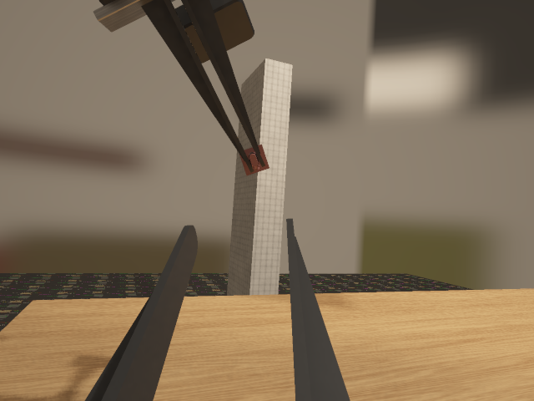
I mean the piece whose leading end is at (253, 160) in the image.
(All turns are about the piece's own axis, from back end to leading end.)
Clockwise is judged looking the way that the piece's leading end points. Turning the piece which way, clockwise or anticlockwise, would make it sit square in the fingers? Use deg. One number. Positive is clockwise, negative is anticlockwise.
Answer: +8
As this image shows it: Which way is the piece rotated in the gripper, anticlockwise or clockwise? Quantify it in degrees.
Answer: 8° clockwise
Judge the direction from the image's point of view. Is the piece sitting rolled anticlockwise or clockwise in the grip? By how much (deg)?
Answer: 8° clockwise
